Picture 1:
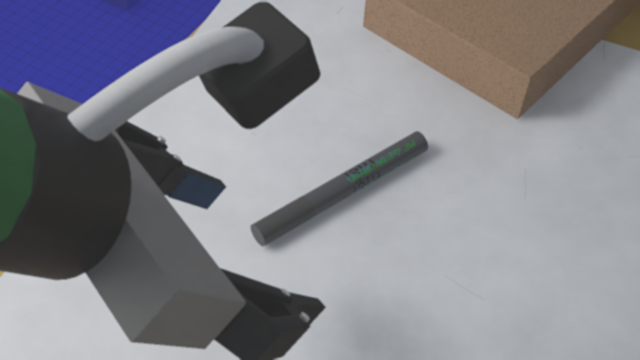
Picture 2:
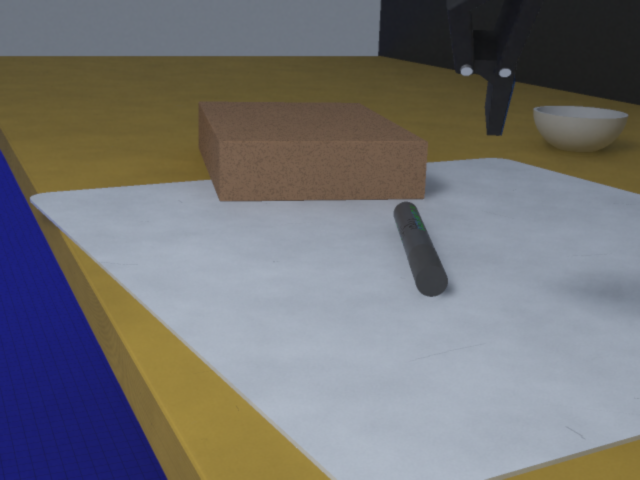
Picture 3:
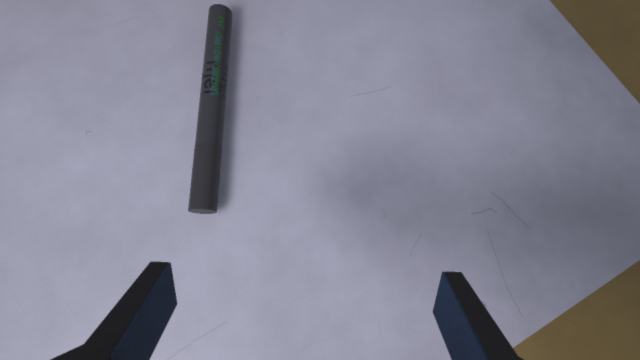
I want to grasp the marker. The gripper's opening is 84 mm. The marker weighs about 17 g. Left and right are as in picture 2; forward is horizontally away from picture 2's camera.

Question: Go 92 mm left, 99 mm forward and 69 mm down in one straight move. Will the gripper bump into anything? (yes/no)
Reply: no
